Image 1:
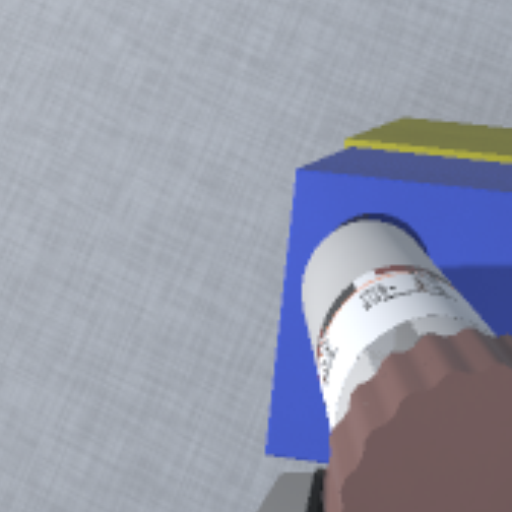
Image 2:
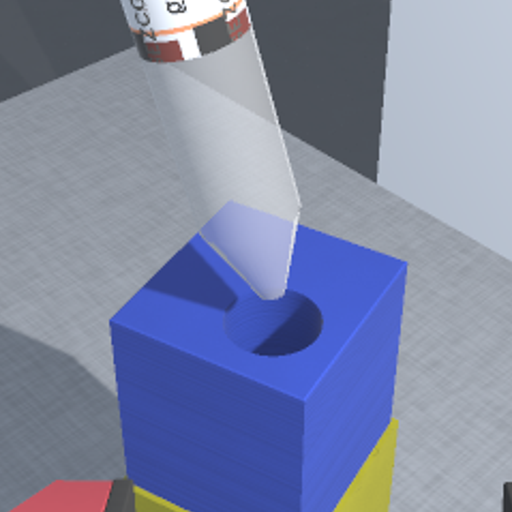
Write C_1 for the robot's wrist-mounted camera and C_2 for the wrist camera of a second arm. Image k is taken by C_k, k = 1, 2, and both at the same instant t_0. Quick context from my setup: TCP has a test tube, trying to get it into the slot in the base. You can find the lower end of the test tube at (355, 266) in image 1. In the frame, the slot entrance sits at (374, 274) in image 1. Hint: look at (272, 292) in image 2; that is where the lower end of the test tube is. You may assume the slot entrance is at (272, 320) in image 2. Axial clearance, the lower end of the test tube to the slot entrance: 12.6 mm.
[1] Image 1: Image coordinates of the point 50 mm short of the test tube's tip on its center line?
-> (386, 326)
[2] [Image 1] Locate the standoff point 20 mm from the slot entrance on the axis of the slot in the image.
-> (356, 293)
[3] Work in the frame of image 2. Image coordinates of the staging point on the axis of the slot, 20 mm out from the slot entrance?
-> (273, 257)
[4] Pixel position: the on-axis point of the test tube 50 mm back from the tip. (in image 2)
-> (214, 102)
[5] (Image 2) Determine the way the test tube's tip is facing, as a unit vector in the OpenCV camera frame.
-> [0.24, 0.83, 0.50]
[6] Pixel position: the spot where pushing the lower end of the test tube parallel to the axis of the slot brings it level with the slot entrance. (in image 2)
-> (272, 331)
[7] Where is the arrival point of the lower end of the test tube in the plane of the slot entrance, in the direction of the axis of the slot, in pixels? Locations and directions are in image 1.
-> (367, 255)
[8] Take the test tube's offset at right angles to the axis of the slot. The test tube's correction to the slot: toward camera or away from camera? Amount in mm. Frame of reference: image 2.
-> Away from camera, 3.9 mm.
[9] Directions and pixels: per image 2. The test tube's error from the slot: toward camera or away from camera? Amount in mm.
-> Toward camera, 3.9 mm.
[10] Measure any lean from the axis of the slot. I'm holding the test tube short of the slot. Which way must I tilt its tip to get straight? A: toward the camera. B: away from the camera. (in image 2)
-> B
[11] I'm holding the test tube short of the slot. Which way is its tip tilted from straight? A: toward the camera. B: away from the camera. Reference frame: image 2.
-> A
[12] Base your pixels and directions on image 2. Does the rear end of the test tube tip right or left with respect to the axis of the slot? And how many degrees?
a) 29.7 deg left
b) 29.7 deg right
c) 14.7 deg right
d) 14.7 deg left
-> d
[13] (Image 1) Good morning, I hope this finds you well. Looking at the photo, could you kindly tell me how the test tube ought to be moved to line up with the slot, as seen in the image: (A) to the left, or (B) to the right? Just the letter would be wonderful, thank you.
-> B
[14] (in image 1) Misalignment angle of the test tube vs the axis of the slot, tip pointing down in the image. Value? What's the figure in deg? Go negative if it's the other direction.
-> -0.7
